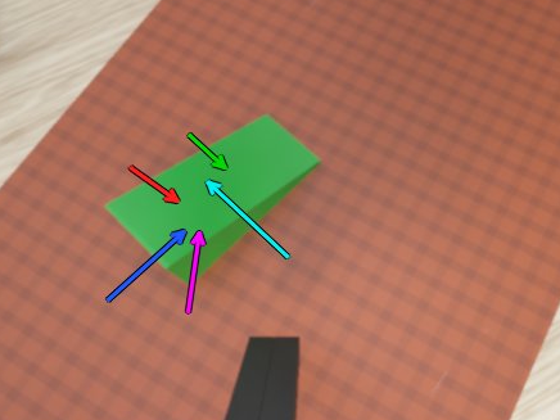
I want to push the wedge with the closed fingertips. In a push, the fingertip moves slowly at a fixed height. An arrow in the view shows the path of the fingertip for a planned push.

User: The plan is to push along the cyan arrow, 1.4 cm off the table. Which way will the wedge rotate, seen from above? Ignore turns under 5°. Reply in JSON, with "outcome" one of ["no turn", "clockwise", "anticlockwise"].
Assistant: {"outcome": "anticlockwise"}
